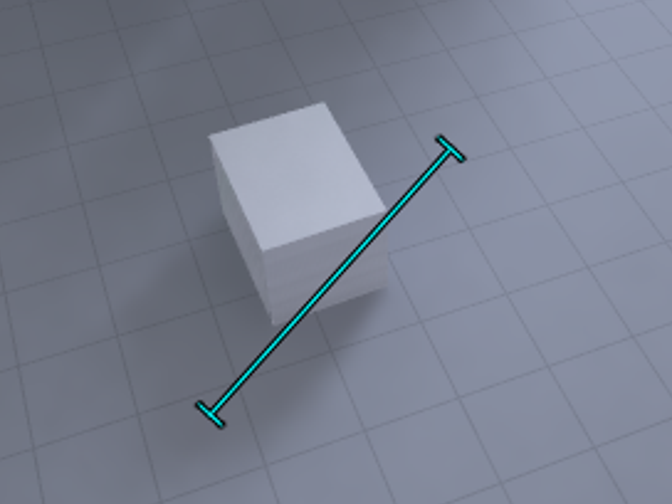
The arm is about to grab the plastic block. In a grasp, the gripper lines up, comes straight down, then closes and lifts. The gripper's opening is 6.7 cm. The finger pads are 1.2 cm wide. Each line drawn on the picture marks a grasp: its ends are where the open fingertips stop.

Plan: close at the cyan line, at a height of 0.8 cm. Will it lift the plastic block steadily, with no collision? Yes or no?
No
